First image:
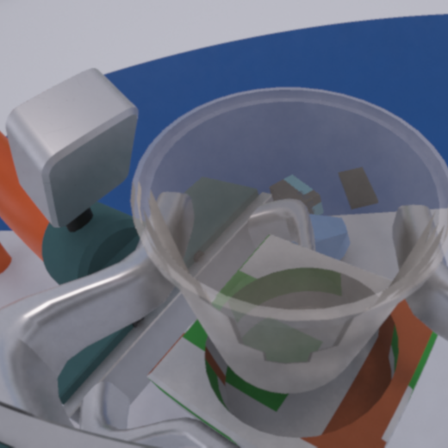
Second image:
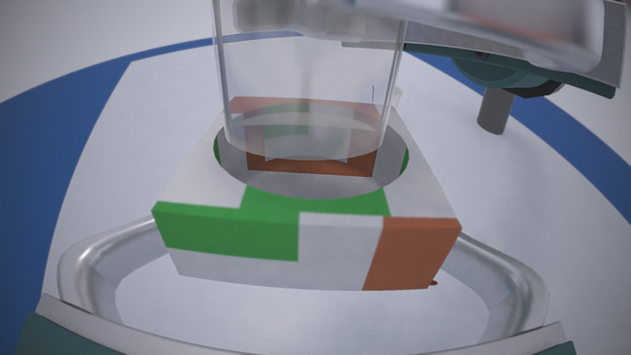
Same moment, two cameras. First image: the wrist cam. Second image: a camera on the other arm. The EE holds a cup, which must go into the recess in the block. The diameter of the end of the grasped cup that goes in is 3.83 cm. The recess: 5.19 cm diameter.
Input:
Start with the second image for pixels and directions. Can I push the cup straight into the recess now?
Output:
Not yet. Swing the cup's tail end 10.1° closer to the camera, pivoting on its leading end. Then guide it straight in.
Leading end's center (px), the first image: (287,324)
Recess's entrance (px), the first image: (299,343)
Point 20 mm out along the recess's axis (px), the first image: (290,301)
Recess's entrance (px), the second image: (312,136)
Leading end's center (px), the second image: (304,131)
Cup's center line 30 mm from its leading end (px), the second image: (309,7)
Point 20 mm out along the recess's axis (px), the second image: (316,61)
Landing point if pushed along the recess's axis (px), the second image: (303,143)
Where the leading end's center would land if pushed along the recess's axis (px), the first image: (289,330)
